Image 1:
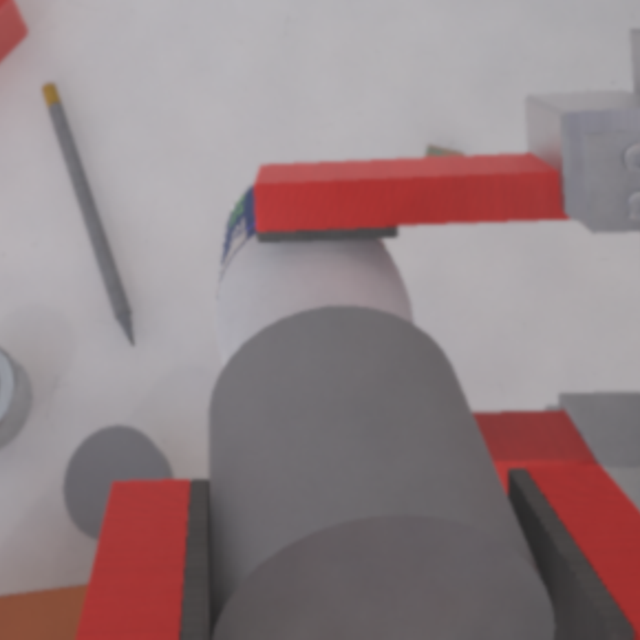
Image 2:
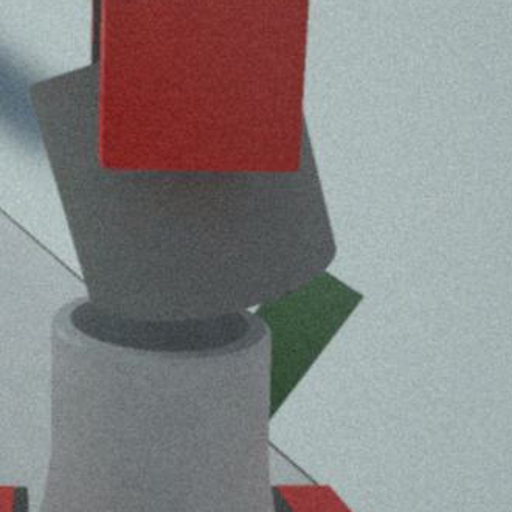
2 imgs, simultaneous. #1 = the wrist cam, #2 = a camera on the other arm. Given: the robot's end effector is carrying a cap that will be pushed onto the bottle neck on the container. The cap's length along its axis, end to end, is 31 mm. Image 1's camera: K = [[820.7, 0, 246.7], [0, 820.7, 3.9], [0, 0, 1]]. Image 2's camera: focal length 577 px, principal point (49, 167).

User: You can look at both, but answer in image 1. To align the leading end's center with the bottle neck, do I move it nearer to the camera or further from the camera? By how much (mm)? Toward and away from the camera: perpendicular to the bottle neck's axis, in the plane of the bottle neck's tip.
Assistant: further, 7 mm

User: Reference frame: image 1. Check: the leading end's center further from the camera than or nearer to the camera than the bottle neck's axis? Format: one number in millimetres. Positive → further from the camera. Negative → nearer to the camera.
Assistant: -7

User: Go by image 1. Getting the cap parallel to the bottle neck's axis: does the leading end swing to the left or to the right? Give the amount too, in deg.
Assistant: 0 degrees

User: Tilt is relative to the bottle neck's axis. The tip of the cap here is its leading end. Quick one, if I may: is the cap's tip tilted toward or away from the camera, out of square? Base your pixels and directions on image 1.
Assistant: Toward

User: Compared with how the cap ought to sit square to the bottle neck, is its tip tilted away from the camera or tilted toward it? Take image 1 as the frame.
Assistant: Toward it
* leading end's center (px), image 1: (334, 412)
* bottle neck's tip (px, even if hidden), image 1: (335, 435)
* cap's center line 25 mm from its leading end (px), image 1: (371, 592)
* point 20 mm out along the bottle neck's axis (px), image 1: (351, 524)
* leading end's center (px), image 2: (205, 266)
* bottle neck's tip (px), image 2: (157, 317)
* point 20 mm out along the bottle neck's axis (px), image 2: (158, 177)
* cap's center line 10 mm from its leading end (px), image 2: (187, 199)
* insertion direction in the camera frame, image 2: [0.01, 1.00, 0.07]
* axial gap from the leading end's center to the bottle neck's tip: 7 mm
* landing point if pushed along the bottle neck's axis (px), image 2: (205, 316)
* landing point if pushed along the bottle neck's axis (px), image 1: (329, 387)

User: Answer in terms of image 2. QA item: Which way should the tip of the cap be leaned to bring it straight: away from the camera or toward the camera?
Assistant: The tip should be leaned 6° toward the camera.

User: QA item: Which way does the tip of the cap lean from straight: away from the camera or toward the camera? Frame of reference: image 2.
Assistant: The tip leans 6° away from the camera.
